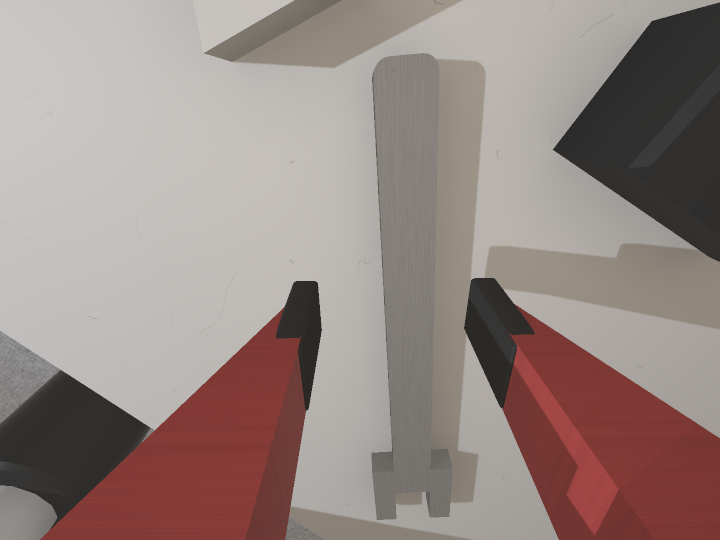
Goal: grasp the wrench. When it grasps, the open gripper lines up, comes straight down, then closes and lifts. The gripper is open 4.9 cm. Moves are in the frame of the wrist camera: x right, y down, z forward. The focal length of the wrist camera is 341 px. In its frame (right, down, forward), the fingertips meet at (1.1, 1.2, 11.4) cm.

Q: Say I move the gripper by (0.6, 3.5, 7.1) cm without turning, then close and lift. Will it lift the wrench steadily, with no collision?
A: Yes
